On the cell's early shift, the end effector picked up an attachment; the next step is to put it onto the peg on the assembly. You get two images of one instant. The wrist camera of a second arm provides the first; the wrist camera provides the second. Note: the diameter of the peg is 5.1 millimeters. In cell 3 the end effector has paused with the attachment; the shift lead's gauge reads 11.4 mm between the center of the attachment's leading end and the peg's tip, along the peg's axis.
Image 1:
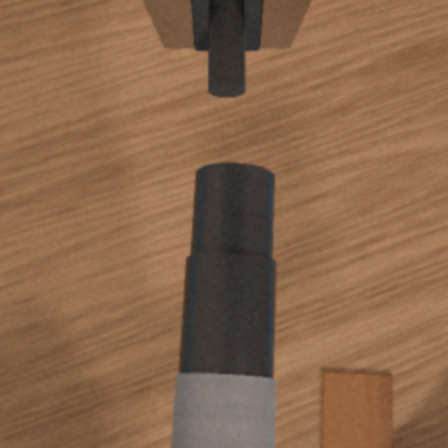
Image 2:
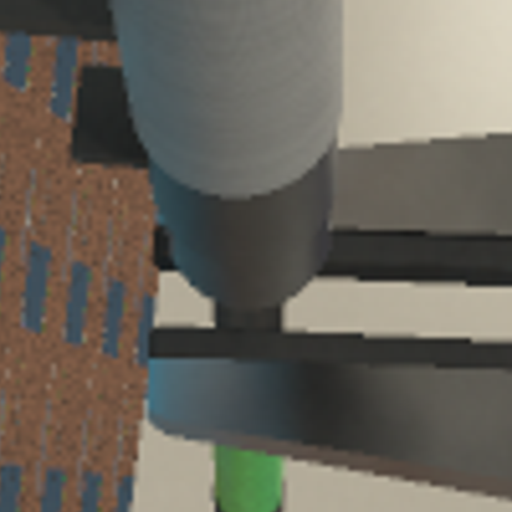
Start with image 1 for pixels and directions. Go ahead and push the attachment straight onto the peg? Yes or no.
No. Swing the attachment's back end 3° to the right, pivoting on its leading end. Shift the attachment 1 mm to the left. Then push it straight on.
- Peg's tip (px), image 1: [226, 90]
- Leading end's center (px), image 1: [235, 172]
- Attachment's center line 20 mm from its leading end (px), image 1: [227, 335]
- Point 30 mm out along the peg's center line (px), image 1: [225, 323]
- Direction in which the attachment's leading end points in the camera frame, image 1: [0.05, -0.91, 0.41]
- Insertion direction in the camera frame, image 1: [0.00, -0.90, 0.43]
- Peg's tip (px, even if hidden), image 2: [249, 259]
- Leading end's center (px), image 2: [249, 231]
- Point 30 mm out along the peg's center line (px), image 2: [249, 126]
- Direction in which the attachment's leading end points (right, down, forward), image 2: [0.04, 0.46, 0.89]
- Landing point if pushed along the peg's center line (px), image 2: [249, 276]
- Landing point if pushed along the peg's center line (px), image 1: [235, 90]
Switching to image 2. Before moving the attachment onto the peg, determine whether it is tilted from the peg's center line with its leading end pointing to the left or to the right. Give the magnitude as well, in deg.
Right, 2°
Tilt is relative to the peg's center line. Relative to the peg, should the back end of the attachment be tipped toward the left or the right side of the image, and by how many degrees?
Toward the right side, 2 degrees
